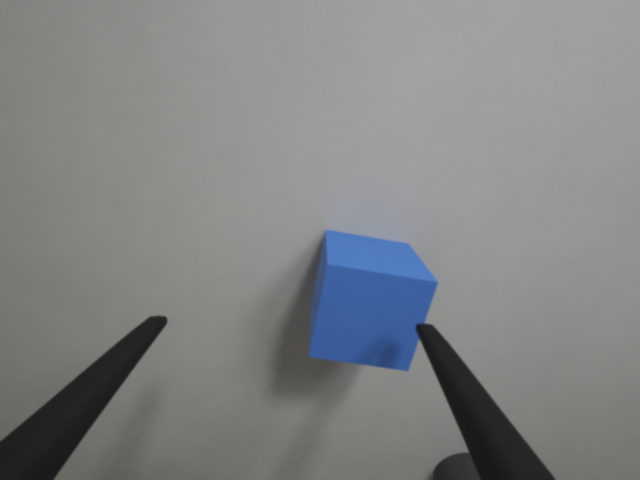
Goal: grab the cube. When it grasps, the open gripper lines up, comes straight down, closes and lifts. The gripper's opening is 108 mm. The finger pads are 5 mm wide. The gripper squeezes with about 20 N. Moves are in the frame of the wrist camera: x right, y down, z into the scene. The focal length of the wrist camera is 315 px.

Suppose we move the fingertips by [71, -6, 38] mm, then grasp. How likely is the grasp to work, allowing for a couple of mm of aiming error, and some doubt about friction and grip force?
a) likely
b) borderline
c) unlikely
c

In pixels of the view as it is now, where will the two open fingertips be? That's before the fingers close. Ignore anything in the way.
[328, 291] and [522, 297]
